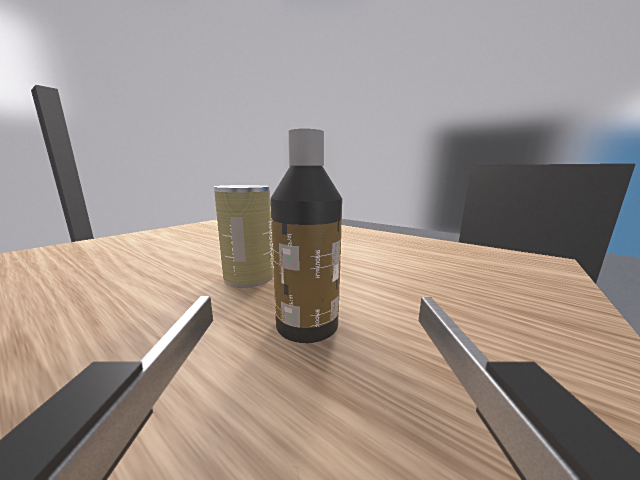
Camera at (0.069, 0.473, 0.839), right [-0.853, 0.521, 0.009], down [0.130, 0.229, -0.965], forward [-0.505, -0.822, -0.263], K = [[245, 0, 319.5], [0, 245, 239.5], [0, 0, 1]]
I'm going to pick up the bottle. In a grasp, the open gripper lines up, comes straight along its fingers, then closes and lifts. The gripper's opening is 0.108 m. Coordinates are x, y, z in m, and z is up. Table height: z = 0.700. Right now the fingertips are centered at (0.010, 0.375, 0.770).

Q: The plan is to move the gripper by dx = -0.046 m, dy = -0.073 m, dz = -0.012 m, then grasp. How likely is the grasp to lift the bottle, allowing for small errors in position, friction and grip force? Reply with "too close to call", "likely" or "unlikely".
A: likely
